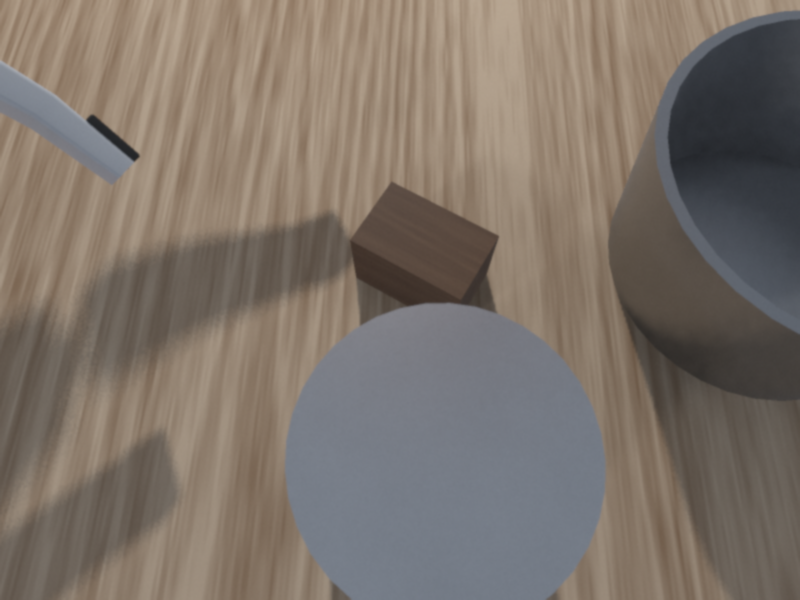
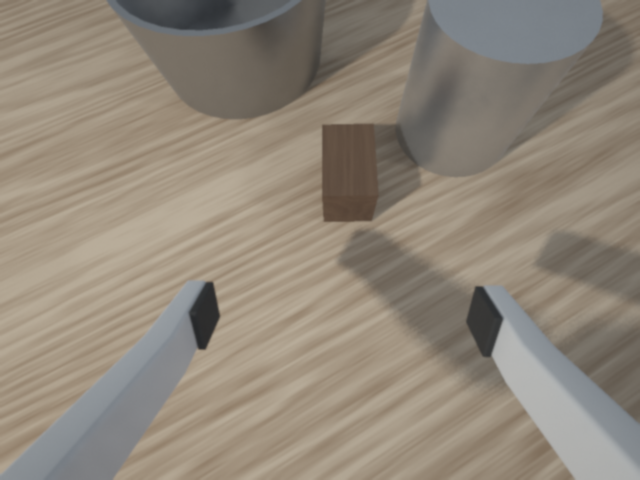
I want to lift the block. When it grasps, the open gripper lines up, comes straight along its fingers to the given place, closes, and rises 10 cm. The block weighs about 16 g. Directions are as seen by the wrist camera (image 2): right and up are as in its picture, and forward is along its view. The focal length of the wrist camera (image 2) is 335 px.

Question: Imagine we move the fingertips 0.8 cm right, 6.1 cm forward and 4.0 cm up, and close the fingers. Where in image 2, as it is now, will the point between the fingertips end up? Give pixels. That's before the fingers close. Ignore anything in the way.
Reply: (349, 196)

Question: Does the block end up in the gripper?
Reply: Yes
